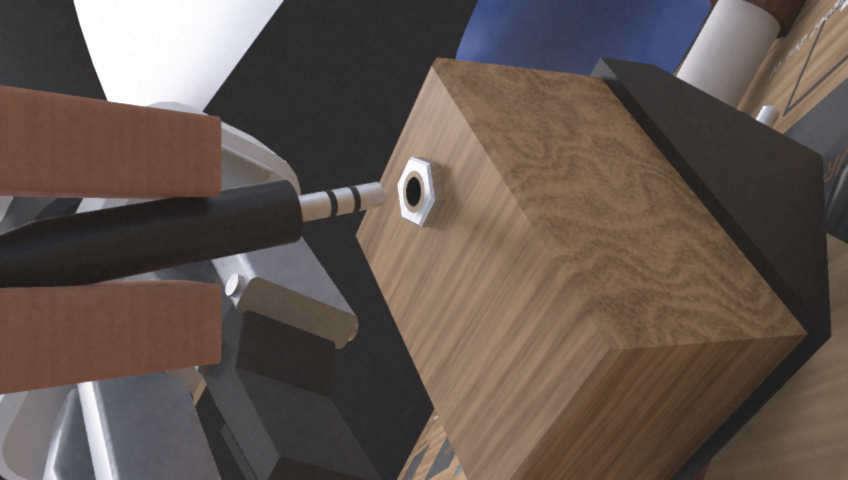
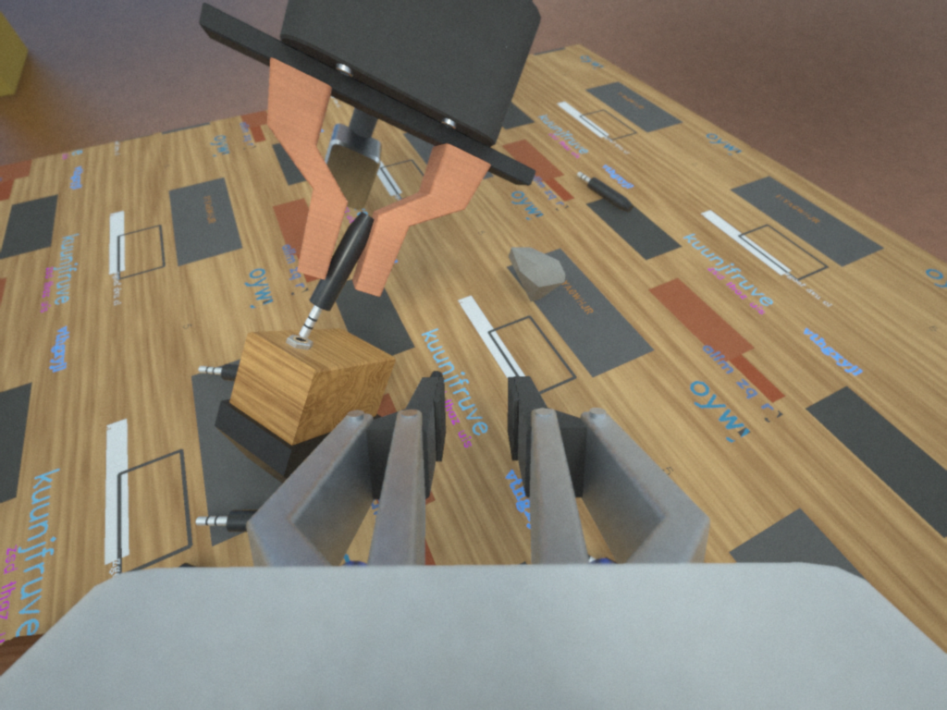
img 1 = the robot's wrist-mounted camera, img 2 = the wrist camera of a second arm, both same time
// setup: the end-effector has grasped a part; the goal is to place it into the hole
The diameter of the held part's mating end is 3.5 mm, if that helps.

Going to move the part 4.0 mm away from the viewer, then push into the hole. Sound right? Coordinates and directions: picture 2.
Not yet. Swing the part's tail end 11 degrees to the left, pivoting on its leading end. Then make that move, and guide it straight in.
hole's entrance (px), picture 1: [413, 191]
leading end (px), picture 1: [381, 193]
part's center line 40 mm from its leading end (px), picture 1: [85, 248]
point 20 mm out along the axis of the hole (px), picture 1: [276, 187]
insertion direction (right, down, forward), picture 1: [0.86, 0.00, 0.52]
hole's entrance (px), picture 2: [300, 339]
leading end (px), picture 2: [302, 336]
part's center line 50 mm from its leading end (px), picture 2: [366, 219]
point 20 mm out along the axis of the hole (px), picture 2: [314, 291]
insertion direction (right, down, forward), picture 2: [-0.36, 0.90, 0.24]
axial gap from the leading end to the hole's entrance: 2.8 mm
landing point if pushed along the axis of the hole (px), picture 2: [301, 343]
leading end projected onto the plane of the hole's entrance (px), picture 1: [399, 194]
